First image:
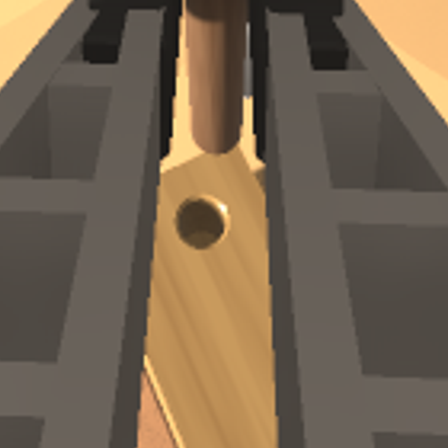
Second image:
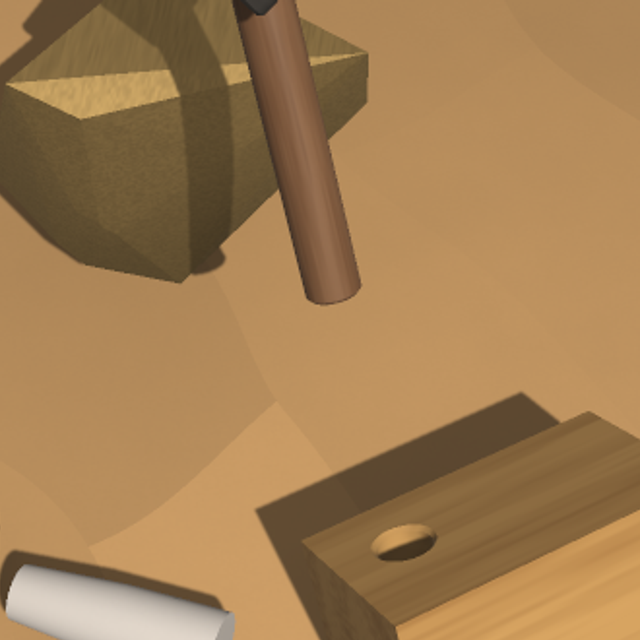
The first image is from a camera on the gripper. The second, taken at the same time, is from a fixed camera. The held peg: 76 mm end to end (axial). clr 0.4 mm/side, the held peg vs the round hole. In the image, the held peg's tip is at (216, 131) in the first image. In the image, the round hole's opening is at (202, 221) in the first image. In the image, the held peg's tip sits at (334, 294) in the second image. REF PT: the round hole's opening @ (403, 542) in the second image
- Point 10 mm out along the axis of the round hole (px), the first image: (201, 203)
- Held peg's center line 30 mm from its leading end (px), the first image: (216, 41)
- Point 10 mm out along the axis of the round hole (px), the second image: (389, 483)
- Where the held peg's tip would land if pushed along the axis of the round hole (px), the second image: (393, 536)
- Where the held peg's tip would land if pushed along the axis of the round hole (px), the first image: (214, 212)
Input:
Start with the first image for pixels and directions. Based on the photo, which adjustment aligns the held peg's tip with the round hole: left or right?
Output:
Left
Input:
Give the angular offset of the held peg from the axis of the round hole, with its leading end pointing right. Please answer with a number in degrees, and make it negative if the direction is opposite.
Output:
0.6
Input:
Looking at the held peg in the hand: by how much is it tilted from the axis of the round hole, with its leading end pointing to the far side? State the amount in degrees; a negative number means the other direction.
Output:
0.0
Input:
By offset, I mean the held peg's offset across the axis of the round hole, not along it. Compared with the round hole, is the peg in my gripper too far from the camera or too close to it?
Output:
It's too far from the camera.
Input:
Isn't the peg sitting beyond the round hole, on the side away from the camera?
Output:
Yes
